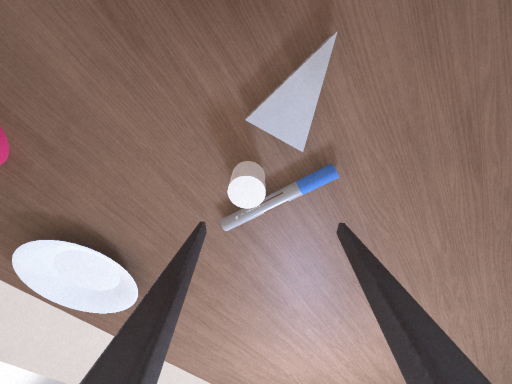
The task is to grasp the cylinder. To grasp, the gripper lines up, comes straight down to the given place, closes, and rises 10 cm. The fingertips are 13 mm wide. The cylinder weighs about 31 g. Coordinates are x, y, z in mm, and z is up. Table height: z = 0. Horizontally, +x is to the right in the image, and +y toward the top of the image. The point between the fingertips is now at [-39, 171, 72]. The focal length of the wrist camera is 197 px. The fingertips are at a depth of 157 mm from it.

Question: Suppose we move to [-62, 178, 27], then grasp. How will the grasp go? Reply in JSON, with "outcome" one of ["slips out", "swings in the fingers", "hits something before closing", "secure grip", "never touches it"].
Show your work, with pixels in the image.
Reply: Open fingertips: [192, 191] and [299, 191]
Their height above the table: 27 mm
Way in: clear.
The fingers overlap it by 8 mm from their tips.
Width at the pads: 35 mm
Once gripped, the pads press on it head-on.
Weight: about 31 g
Center of mass: [247, 184], 3 mm horizontally from the middle of where it's gripped
The pads can hold that.
Answer: {"outcome": "secure grip"}
